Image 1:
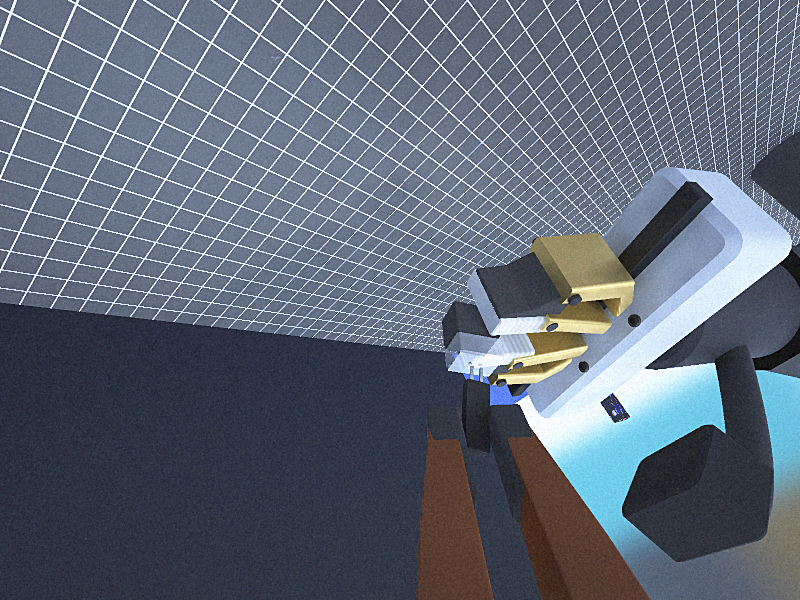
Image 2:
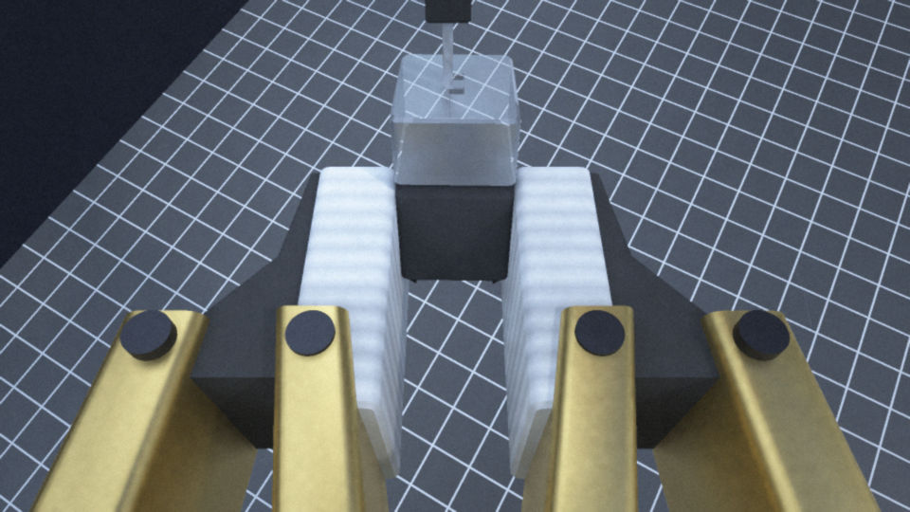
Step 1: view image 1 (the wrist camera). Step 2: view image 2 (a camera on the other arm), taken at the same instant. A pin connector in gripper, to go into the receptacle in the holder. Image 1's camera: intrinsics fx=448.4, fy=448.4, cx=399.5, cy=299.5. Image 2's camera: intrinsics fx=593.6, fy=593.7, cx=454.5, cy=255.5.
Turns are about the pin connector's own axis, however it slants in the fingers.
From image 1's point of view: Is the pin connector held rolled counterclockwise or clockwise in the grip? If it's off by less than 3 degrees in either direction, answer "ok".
Clockwise
